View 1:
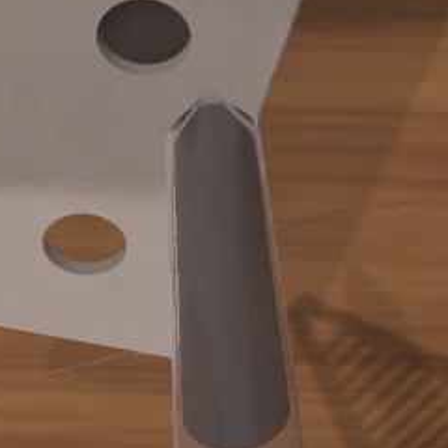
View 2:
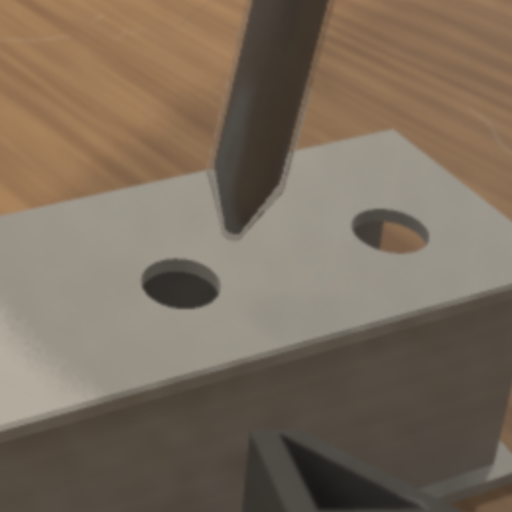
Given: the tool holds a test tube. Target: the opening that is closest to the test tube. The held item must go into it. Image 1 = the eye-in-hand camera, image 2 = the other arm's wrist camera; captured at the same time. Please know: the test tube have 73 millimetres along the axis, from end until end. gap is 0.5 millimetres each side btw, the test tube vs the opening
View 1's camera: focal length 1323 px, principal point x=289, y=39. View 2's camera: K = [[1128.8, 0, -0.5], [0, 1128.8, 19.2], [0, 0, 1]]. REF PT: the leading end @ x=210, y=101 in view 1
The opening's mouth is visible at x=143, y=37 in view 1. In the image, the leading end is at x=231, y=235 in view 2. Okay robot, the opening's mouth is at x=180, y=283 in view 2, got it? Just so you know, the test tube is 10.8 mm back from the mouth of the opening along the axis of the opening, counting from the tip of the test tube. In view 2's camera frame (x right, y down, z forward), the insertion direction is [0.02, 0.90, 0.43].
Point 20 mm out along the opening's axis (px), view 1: x=128, y=168
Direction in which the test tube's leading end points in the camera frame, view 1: [-0.09, -0.47, 0.88]
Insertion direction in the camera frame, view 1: [-0.02, -0.57, 0.82]
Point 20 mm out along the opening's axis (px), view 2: x=189, y=138
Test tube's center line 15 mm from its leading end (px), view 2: x=260, y=117
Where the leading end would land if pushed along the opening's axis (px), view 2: x=224, y=313
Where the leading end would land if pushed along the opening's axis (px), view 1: x=213, y=34
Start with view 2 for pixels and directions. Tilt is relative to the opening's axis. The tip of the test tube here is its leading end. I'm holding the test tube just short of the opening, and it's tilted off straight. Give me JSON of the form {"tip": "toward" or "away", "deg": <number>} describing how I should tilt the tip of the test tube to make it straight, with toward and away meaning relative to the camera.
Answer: {"tip": "away", "deg": 2}
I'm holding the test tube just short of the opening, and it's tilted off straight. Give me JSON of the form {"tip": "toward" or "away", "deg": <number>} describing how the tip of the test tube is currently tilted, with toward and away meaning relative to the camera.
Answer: {"tip": "toward", "deg": 2}
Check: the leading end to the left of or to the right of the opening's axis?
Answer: Right
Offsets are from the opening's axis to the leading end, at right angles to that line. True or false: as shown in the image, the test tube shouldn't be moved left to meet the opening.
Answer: False
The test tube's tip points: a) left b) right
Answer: a
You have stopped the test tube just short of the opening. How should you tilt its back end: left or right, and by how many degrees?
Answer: Left, 8°
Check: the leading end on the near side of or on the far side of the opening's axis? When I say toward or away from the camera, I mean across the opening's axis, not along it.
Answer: Near side
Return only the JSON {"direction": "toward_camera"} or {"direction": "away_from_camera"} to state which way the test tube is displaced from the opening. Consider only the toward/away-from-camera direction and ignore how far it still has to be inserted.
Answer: {"direction": "toward_camera"}
